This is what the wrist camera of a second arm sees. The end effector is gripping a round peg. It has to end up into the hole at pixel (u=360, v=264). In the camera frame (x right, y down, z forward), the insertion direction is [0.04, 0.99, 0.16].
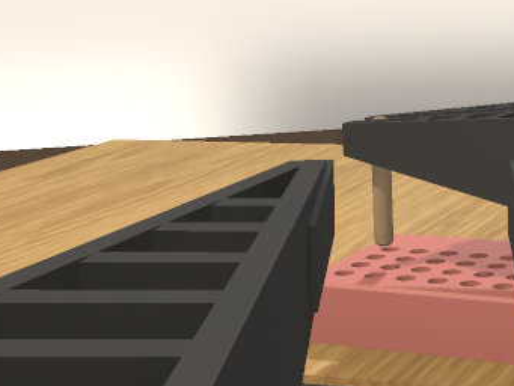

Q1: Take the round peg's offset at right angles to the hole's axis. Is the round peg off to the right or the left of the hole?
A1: It's off to the right.
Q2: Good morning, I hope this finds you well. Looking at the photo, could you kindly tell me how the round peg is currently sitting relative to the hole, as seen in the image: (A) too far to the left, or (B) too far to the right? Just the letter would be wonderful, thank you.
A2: B
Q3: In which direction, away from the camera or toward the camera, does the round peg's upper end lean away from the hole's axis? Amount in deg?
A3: toward, 3 deg
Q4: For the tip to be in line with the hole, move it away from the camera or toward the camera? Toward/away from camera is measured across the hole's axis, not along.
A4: away
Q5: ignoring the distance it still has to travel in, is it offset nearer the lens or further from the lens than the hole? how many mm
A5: nearer the lens, 4.2 mm
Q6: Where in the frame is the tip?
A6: (384, 244)
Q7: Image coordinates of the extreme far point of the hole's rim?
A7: (360, 262)
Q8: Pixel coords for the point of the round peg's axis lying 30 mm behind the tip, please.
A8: (380, 122)
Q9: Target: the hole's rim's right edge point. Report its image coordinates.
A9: (370, 264)
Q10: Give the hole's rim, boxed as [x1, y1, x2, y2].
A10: [350, 262, 370, 267]
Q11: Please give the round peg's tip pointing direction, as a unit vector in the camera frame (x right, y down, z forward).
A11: [0.02, 0.98, 0.21]
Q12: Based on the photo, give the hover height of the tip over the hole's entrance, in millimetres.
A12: 5.7 mm
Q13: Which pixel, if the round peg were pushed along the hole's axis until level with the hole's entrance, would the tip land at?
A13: (385, 267)
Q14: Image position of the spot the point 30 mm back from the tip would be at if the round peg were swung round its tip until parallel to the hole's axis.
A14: (378, 121)
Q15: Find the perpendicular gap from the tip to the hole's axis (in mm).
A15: 7.3 mm
